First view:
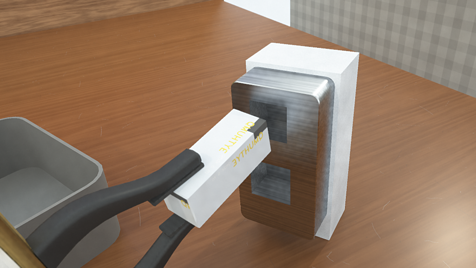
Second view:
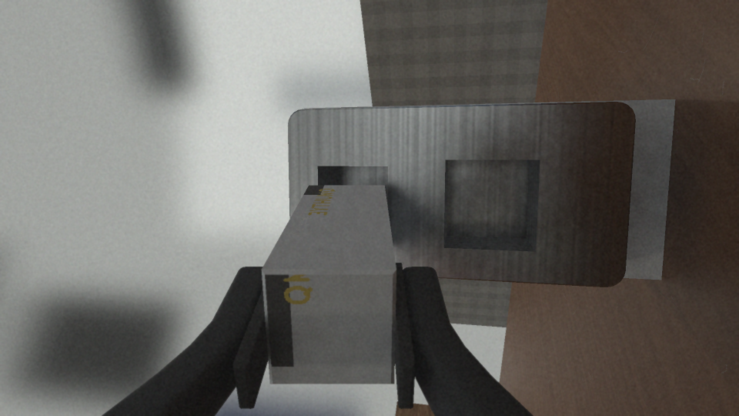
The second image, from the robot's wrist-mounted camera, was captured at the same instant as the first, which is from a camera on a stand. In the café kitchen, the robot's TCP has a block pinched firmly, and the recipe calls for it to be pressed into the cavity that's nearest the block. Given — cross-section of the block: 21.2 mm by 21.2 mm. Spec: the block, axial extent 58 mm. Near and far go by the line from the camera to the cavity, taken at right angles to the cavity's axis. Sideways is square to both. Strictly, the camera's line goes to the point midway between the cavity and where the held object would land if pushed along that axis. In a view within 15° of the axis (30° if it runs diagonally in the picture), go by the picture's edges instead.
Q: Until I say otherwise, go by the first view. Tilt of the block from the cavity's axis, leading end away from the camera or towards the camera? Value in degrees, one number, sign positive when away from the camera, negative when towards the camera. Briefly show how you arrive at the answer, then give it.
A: Leading end at (253, 129)
50 mm back along its center line: (189, 192)
If it were straight, that would be at (199, 182)
The difference has a component of 17.8 px away from the camera
At about 1.35 px/mm, that's 17.8 / 1.35 = 13.2 mm
Its tail end leans asin(13.2 / 50) = 15° that way, so its leading end points towards the camera
=> -15
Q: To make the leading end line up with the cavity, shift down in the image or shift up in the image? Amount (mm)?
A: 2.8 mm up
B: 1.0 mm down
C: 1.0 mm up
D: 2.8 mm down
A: D
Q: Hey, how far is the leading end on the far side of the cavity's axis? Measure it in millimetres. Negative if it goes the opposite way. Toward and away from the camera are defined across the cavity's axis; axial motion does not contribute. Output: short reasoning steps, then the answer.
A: The first view: leading end at (253, 129), cavity at (268, 121)
The second view: leading end at (347, 220), cavity at (352, 202)
Let g be the gap along the axis, d the offset away from the first view's camera, and s the offset downward in the first view
s ≈ -2.8 mm
In the first view it looks 8.4 mm out along the axis: 0.63 g + 0.78 d + 0.01 s = 8.4
In the second view it looks 4.3 mm across the axis (down is positive): 0.89 d - 0.46 s = 4.3
Solving: g = 9.2 mm, d = 3.4 mm
=> +3.4
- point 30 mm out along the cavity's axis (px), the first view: (240, 149)
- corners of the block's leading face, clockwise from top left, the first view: (235, 109), (266, 120), (270, 149), (241, 137)
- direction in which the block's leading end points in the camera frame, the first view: [0.61, -0.59, 0.52]
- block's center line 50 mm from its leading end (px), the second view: (334, 306)
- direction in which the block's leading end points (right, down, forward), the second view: [0.00, -0.28, 0.96]
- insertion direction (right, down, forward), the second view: [0.21, -0.11, 0.97]
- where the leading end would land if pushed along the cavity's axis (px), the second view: (354, 216)
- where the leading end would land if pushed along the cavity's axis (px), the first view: (261, 121)
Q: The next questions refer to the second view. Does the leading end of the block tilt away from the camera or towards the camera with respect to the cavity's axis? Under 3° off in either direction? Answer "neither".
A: away
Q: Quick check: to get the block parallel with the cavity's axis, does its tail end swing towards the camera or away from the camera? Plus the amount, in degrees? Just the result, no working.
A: away, 6°
